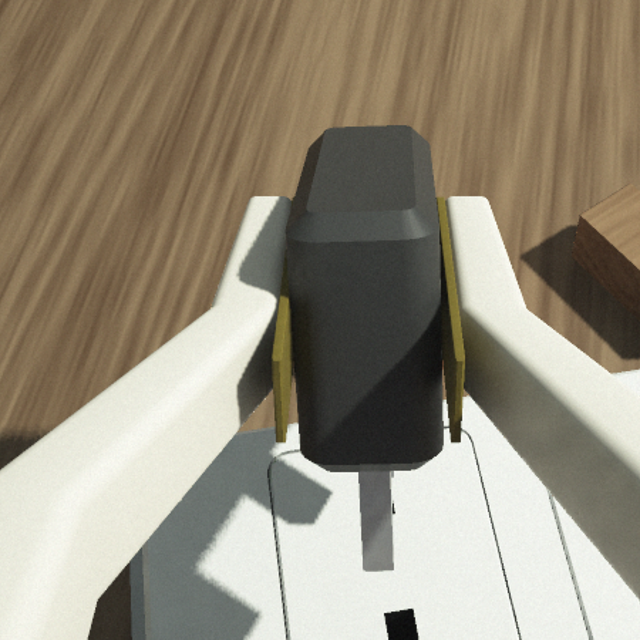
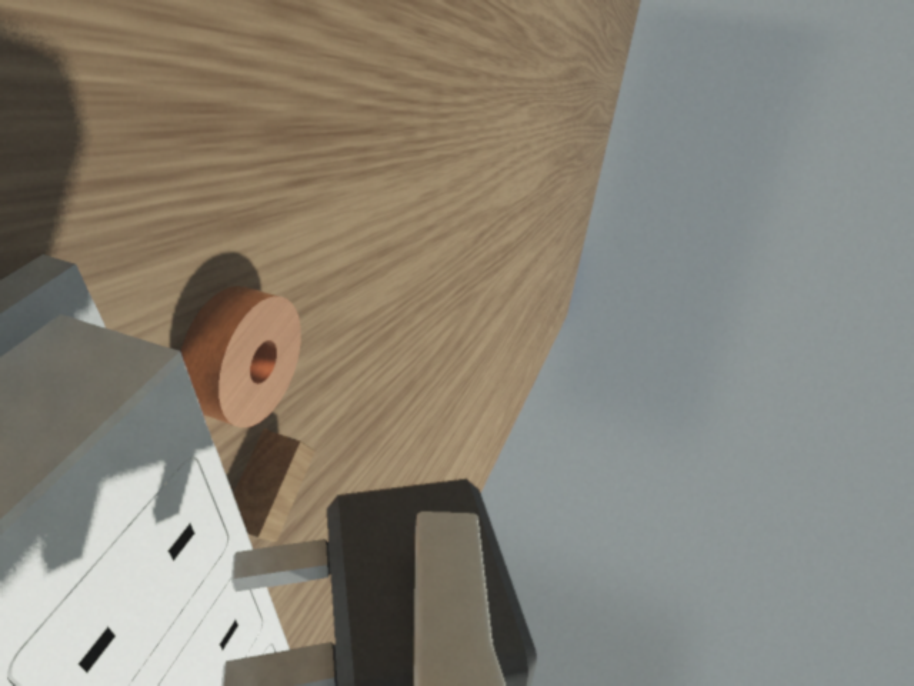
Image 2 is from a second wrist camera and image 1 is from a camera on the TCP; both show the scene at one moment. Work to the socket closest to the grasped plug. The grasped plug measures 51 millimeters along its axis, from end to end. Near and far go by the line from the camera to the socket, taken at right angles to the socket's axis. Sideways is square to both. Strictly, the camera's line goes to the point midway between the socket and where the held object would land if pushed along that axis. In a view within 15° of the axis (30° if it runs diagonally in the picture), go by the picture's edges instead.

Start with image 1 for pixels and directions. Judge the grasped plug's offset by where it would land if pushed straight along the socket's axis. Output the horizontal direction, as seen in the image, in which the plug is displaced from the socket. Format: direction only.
left

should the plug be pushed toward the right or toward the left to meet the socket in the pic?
toward the right

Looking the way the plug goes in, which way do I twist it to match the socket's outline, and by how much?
Counterclockwise, 10°

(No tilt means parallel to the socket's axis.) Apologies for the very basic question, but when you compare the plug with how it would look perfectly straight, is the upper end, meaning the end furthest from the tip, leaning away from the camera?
Yes

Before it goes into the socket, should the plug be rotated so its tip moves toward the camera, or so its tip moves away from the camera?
It should be rotated so its tip moves away from the camera.

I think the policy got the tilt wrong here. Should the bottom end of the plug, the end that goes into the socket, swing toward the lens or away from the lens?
away
